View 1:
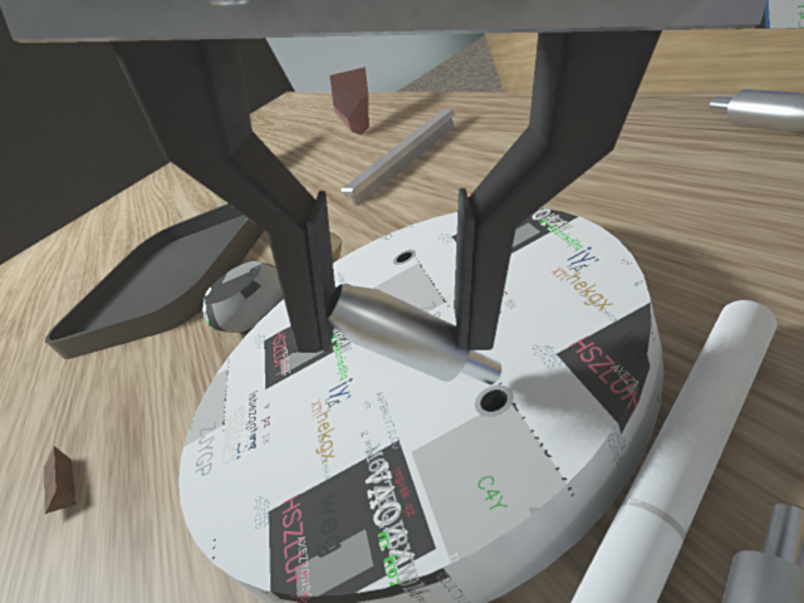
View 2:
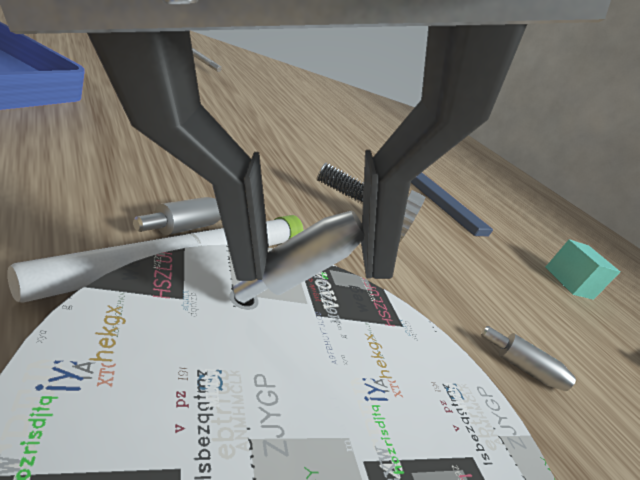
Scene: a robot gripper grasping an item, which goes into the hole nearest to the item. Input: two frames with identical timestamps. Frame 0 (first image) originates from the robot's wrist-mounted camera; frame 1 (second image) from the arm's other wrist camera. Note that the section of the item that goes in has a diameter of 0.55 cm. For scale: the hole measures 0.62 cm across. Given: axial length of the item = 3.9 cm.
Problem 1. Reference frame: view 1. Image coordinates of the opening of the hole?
(493, 400)
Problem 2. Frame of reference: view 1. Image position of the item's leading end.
(496, 374)
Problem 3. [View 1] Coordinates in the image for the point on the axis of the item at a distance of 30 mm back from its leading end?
(374, 320)
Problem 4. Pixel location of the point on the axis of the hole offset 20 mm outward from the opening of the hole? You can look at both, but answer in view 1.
(459, 333)
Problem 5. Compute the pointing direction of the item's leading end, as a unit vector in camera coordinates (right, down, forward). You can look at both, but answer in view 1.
[0.85, 0.40, 0.33]
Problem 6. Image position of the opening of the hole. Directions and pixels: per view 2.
(244, 299)
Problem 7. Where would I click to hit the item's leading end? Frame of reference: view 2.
(237, 294)
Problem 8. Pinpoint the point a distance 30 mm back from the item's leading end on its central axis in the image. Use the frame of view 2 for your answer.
(329, 240)
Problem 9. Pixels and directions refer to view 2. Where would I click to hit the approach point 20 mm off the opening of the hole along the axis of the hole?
(267, 244)
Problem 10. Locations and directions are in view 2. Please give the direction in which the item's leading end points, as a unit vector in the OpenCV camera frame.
[-0.83, 0.49, 0.24]
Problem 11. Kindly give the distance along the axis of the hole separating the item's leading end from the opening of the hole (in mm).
3.7 mm
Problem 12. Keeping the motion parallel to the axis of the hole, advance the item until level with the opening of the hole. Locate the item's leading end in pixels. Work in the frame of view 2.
(233, 304)
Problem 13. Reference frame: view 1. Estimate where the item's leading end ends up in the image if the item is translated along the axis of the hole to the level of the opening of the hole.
(502, 385)
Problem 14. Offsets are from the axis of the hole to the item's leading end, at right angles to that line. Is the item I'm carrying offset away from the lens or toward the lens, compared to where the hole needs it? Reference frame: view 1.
It's offset away from the lens.
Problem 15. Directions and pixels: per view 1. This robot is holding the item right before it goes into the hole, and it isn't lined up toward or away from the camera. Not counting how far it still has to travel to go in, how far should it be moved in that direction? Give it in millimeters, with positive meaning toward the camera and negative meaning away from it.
+3.0 mm
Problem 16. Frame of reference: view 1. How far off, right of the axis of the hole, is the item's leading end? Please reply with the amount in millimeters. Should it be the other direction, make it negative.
+3.1
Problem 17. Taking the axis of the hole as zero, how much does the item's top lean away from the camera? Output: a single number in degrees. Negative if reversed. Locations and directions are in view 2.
+7
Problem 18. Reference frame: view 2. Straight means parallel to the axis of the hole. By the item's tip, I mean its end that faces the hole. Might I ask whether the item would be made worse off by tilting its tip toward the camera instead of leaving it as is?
Yes
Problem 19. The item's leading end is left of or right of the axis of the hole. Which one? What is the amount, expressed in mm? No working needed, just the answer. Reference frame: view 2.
left, 2.1 mm
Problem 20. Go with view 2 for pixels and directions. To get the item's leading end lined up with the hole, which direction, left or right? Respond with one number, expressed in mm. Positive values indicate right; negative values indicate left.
+2.1
